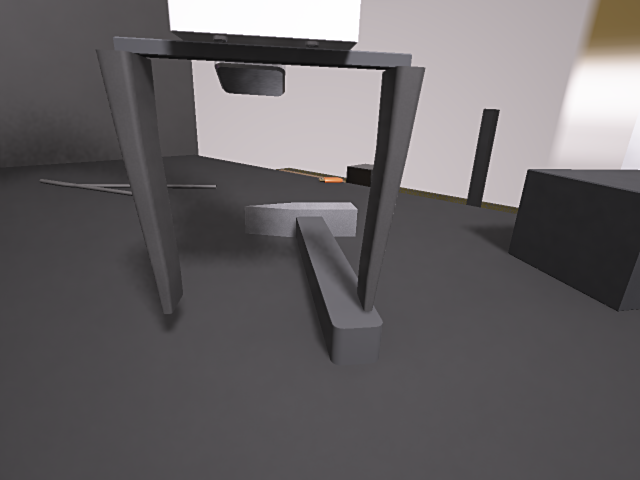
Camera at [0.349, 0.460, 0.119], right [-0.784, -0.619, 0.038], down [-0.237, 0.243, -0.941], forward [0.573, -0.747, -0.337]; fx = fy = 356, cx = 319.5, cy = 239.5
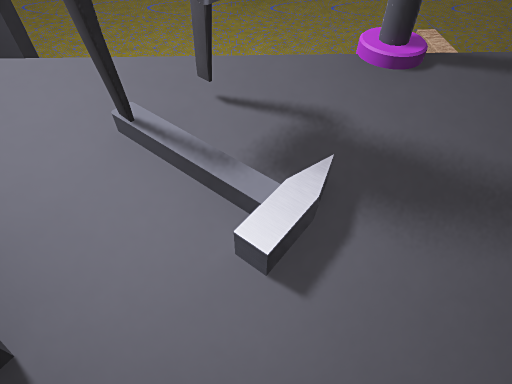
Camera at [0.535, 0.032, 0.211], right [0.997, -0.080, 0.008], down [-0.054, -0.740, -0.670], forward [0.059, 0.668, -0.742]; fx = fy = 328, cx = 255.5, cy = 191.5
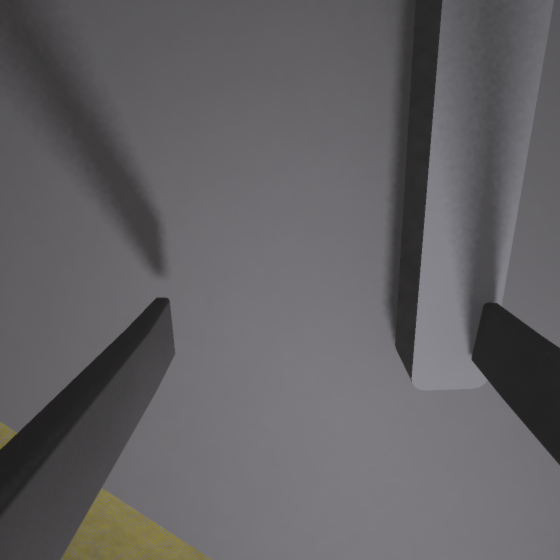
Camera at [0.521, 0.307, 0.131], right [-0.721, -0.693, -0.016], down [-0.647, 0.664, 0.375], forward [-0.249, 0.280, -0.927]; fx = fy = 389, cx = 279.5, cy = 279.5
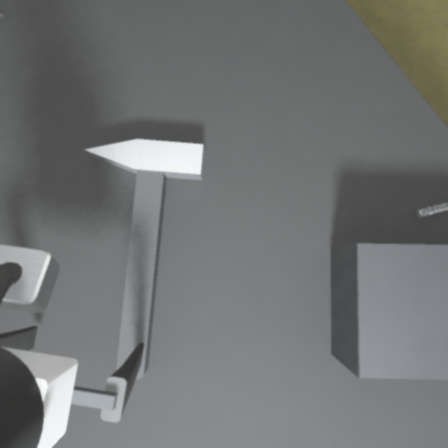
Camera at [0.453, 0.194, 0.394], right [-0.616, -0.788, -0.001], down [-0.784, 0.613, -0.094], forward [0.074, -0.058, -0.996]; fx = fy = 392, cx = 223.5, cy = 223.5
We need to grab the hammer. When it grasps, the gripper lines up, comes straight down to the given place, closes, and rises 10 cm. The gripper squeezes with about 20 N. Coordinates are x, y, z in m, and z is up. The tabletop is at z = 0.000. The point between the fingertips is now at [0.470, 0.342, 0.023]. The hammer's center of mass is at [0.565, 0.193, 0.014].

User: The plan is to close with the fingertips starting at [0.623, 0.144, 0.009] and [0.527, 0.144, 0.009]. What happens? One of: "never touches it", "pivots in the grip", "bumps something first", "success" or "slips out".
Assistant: slips out
